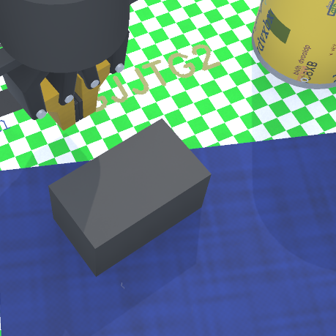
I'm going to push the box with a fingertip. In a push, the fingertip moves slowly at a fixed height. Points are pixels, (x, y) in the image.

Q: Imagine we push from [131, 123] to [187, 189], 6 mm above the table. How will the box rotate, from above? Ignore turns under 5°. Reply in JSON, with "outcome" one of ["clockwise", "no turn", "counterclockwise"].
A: {"outcome": "clockwise"}
